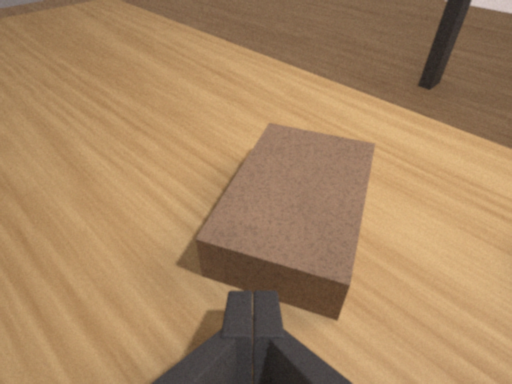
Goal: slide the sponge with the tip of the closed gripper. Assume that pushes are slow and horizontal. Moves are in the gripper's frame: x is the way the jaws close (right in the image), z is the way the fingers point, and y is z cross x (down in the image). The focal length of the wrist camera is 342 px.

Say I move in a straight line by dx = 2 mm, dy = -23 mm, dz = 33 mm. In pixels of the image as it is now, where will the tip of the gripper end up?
(256, 240)

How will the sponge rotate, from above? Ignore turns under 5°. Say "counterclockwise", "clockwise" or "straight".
clockwise
